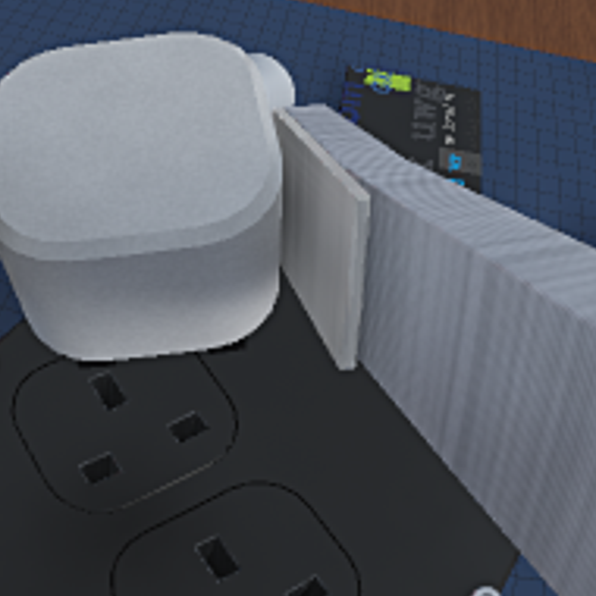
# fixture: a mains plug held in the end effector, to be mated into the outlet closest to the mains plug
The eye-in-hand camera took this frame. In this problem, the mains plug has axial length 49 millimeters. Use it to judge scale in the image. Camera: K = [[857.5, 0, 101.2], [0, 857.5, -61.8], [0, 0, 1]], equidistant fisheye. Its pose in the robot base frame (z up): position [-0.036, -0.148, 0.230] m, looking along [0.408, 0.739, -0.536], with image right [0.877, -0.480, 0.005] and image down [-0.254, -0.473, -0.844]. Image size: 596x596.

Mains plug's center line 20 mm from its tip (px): [146, 244]
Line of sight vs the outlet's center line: 26°
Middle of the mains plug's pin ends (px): [157, 304]

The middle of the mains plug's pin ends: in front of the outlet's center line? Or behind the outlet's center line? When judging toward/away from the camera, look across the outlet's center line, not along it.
In front

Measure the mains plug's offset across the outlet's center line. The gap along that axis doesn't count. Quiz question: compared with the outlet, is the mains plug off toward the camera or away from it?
Toward it

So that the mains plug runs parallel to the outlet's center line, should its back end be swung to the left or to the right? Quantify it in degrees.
8° right

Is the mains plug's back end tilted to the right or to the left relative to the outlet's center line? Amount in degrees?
8° left

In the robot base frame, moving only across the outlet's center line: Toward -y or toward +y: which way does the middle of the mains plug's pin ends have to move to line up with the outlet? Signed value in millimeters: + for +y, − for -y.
4.6

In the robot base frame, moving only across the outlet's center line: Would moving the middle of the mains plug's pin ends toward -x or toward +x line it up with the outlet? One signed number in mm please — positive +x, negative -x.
-2.5
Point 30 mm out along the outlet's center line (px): [128, 351]

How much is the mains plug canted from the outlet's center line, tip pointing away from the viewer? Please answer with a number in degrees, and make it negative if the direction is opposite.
4

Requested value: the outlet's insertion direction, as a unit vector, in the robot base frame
[0.00, 0.00, -1.00]
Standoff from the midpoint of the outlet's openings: 51.8 mm
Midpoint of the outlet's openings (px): [124, 415]

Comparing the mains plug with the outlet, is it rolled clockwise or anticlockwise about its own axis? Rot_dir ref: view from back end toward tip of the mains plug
Clockwise

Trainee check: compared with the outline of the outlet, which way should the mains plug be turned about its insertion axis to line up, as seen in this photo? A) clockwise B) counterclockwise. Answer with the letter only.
B
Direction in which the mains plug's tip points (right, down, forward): [0.14, 0.80, 0.58]

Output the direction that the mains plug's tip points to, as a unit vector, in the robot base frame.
[0.16, -0.01, -0.99]

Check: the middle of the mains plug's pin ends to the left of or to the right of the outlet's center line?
Right

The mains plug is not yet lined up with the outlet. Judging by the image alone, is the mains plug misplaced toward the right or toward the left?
Toward the right
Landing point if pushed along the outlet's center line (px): [144, 426]
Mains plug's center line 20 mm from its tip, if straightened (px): [164, 236]
